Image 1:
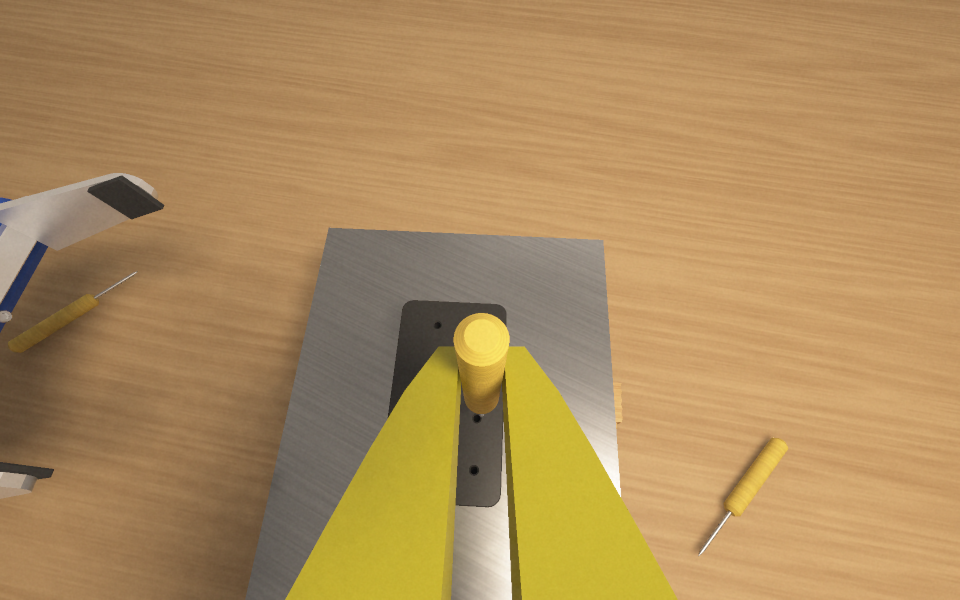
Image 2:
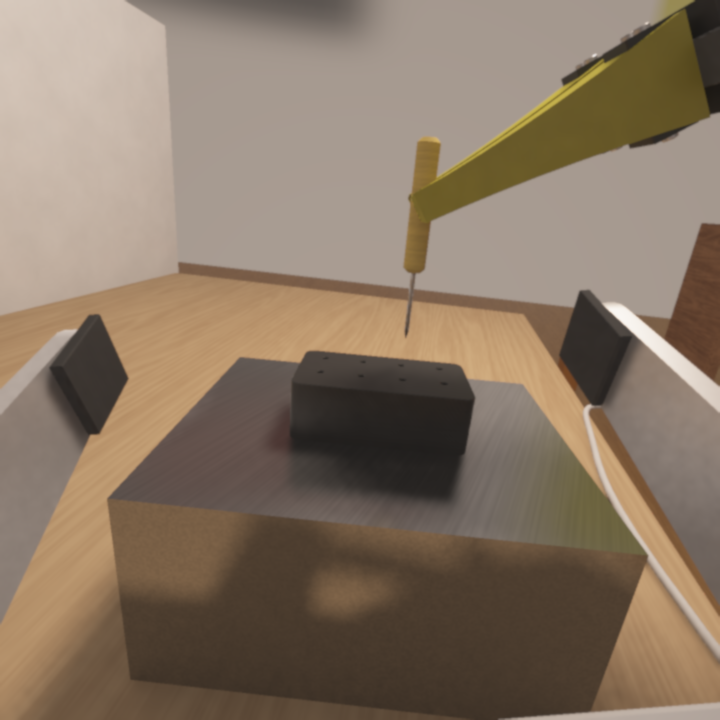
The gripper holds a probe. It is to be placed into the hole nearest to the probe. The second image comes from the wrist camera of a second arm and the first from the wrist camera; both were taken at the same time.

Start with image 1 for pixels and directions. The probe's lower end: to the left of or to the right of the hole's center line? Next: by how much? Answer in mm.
2 mm right
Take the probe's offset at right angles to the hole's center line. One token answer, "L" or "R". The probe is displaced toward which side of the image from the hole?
R
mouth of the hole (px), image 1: (476, 418)
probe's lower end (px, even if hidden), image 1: (481, 414)
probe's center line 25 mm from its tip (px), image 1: (481, 402)
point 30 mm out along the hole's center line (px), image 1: (475, 404)
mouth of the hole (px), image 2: (401, 365)
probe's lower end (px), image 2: (405, 338)
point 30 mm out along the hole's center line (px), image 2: (408, 306)
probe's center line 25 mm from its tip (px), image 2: (411, 288)
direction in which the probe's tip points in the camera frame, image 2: [-0.08, 0.94, 0.34]
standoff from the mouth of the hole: 14 mm
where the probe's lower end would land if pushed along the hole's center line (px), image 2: (402, 363)
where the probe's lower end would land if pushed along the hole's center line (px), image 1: (481, 420)
